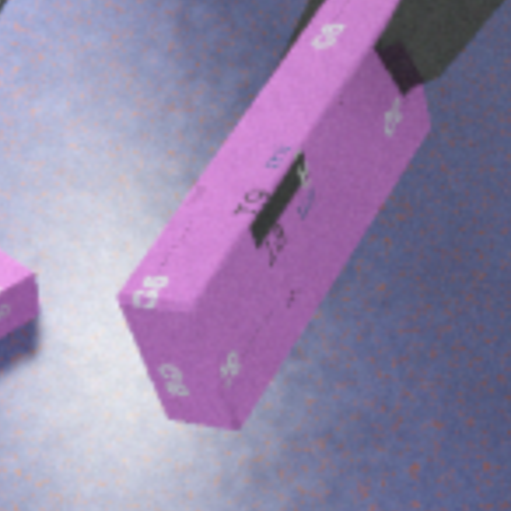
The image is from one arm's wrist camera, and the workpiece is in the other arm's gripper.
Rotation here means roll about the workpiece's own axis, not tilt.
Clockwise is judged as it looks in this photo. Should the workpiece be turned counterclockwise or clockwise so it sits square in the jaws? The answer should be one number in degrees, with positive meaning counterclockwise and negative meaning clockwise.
22

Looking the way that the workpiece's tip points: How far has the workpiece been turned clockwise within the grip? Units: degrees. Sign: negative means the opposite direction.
-22

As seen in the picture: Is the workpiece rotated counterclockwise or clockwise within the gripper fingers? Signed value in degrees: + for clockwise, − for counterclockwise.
22
